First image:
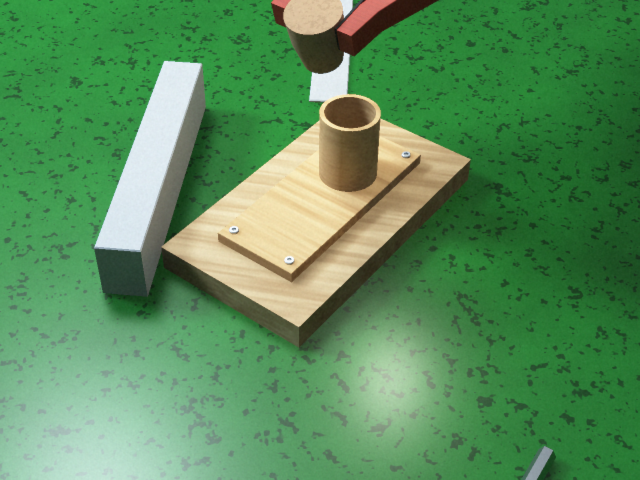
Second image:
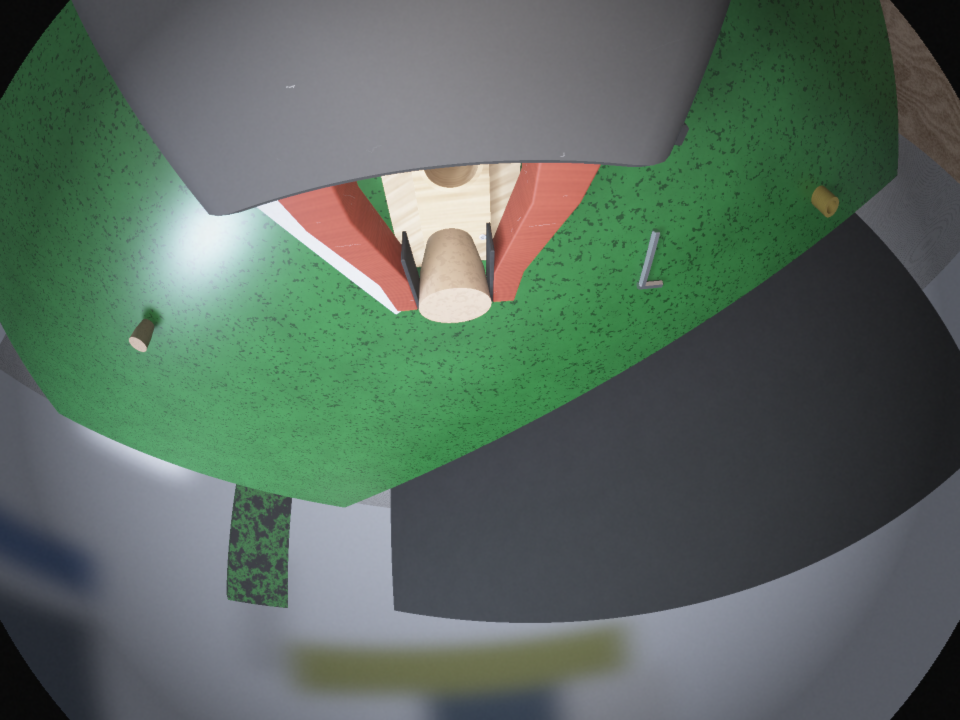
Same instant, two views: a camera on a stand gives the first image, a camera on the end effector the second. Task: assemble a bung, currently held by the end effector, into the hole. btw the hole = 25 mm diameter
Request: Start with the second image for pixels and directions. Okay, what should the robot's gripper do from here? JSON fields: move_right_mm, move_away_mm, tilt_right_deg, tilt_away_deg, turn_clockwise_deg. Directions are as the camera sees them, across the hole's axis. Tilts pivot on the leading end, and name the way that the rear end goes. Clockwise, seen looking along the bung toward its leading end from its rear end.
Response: {"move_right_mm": 2.1, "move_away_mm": -18.3, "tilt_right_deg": -1, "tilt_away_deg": -17, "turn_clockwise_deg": 0}
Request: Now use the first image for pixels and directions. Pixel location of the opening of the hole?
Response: (350, 112)
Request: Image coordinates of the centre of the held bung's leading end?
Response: (323, 58)
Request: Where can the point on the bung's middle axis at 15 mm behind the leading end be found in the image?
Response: (318, 34)
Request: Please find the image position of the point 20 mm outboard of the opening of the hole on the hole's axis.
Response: (351, 77)
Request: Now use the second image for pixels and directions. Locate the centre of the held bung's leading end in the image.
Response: (449, 243)
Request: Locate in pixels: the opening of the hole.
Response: (450, 164)
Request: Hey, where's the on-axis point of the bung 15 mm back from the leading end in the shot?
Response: (452, 274)
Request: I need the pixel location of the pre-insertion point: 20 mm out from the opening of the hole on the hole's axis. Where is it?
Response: (451, 181)
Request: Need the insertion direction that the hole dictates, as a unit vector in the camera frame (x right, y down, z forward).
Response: [-0.09, -0.81, 0.58]
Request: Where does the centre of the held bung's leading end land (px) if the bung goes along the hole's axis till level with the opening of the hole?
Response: (447, 198)
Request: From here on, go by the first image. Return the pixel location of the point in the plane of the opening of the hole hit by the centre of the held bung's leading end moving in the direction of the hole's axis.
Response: (322, 128)
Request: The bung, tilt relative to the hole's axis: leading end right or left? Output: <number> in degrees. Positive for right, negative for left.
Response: +9
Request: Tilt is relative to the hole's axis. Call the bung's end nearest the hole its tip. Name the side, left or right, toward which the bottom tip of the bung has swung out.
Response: right
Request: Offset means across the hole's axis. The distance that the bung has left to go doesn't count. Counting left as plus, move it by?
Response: -13 mm
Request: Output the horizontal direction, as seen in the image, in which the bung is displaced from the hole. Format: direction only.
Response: left
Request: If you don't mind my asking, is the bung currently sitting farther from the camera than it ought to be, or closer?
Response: closer
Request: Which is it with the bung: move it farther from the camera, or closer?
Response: Move it farther from the camera, 13 mm.
